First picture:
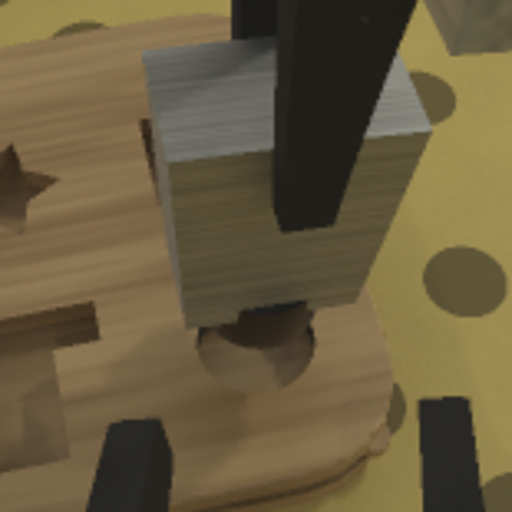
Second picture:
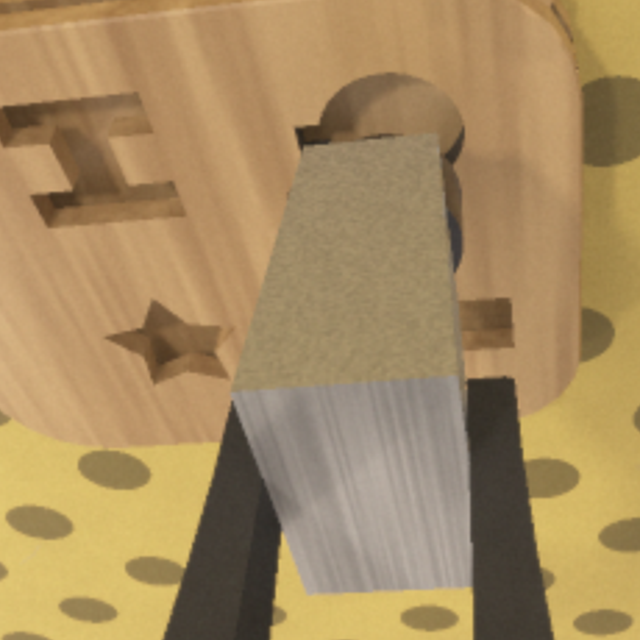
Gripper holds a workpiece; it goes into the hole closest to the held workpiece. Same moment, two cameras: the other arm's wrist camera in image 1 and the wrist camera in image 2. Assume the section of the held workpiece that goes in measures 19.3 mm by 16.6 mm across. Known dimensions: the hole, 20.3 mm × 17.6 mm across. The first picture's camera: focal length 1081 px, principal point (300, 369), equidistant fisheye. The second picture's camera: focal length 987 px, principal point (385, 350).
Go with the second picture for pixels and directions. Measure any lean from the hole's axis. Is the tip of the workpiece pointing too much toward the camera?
No
